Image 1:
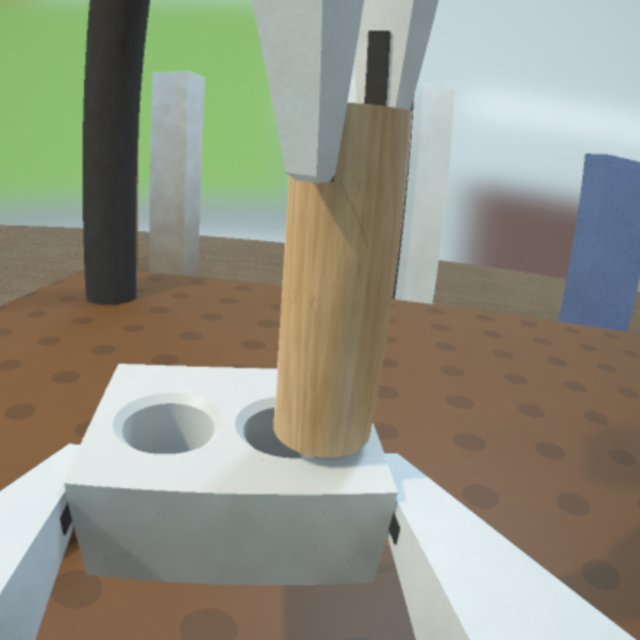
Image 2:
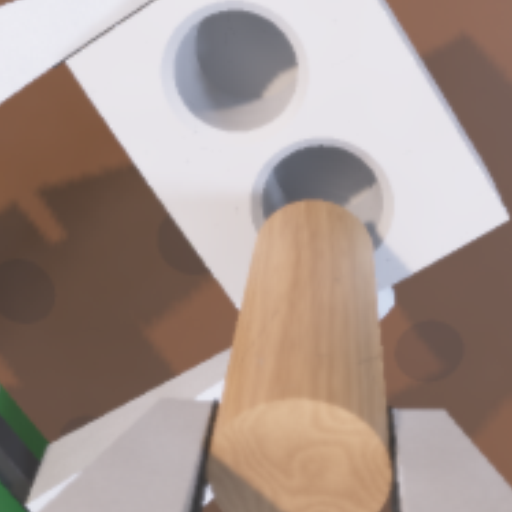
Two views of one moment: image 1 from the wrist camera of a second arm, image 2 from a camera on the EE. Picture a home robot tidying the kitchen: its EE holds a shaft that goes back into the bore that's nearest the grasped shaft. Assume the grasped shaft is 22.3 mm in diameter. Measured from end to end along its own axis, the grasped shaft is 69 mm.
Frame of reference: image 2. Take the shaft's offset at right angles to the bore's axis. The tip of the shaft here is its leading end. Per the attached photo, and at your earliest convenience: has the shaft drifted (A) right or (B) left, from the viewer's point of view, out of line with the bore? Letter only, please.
B
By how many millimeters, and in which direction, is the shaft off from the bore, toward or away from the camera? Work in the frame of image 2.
8.8 mm away from the camera
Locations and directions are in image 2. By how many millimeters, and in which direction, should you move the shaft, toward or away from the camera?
8.8 mm toward the camera
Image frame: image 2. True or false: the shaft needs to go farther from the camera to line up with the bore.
False
